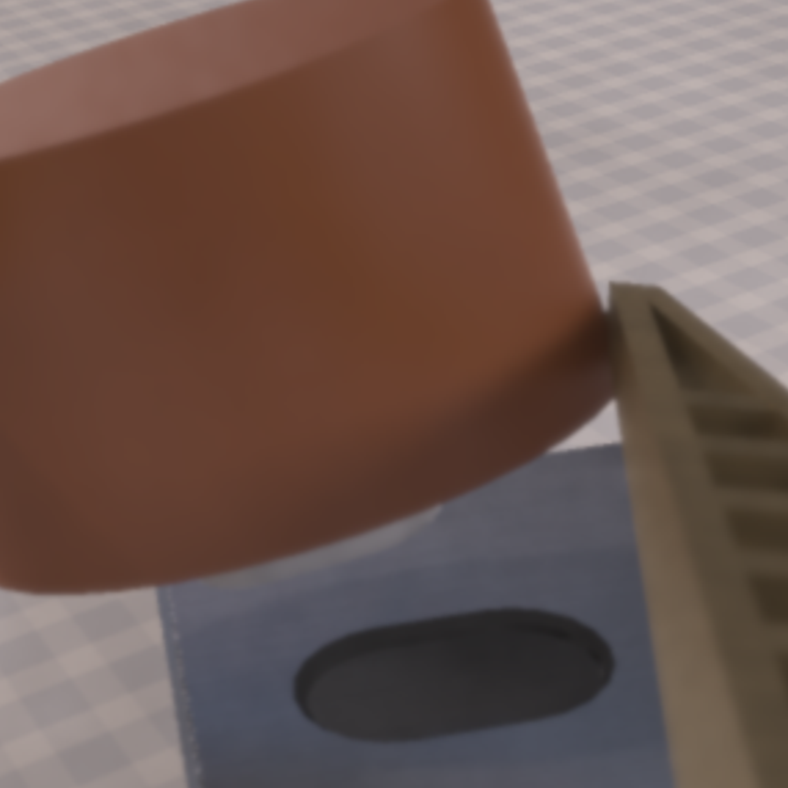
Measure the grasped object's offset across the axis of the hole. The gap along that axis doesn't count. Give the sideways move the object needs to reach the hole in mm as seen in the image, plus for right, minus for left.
+10 mm
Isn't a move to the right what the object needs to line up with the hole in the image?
Yes
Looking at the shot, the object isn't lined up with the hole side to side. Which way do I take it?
Right
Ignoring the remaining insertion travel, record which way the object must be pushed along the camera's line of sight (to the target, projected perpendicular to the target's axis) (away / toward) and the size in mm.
Toward, 1 mm
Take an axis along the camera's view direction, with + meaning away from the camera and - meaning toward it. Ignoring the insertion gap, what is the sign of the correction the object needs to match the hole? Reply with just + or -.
-
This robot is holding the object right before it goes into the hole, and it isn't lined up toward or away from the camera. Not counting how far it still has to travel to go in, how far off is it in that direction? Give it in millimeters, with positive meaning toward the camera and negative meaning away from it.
-1 mm
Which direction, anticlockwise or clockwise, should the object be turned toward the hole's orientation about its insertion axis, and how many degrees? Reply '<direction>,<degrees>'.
anticlockwise,7
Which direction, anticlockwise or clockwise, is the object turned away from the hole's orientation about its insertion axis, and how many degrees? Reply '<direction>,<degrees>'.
clockwise,7
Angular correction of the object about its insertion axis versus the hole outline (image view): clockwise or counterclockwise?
counterclockwise
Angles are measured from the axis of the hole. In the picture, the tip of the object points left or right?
right
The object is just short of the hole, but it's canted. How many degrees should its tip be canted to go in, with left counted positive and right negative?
+12°
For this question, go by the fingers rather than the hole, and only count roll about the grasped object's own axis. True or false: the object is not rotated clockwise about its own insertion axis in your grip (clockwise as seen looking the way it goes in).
True
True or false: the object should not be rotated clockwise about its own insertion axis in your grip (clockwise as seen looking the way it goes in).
False
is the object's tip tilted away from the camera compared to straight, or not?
yes
